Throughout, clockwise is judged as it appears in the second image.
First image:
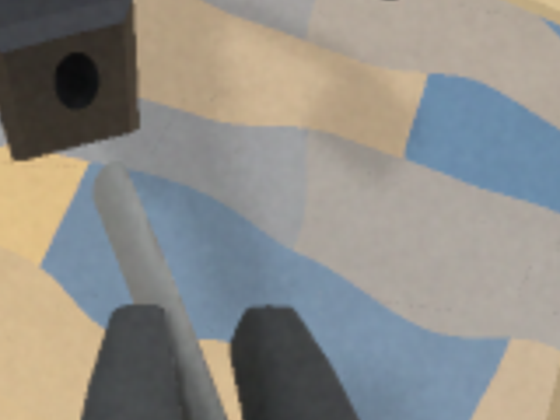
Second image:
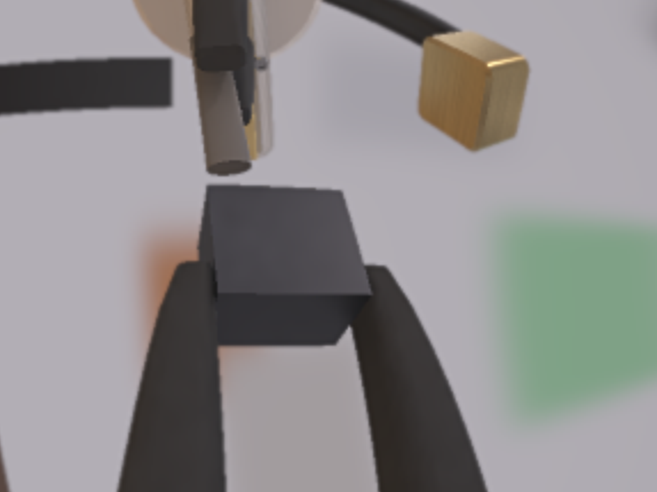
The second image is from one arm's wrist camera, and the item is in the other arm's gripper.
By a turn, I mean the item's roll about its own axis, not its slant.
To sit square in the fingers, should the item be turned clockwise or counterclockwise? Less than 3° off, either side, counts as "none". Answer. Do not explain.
none
